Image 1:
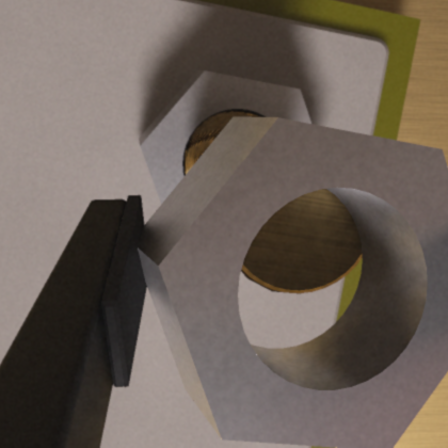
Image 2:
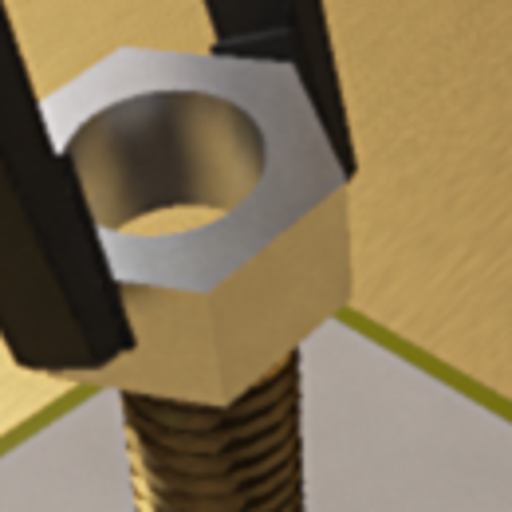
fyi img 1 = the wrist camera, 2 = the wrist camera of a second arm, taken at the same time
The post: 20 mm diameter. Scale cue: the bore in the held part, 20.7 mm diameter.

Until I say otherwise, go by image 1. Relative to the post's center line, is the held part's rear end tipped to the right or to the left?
right
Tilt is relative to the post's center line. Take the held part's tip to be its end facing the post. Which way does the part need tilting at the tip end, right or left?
Right
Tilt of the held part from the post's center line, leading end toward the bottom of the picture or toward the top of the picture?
down
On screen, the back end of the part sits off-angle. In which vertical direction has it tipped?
Up
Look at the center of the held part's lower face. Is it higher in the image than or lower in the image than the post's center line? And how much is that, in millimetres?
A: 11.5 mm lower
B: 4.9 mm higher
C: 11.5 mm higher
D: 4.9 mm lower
D
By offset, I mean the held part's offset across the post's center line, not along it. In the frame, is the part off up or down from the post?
down
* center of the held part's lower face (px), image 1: [282, 262]
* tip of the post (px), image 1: [301, 217]
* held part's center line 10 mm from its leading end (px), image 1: [312, 277]
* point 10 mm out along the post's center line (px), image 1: [318, 233]
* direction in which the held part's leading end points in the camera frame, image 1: [-0.32, -0.03, 0.95]
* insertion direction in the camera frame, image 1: [-0.18, -0.09, 0.98]
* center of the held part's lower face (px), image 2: [181, 275]
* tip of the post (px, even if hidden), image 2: [205, 324]
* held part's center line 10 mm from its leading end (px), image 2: [169, 209]
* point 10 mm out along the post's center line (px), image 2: [199, 249]
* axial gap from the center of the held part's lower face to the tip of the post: 2.6 mm
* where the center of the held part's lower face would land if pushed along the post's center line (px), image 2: [183, 294]
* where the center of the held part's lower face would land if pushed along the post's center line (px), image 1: [279, 257]
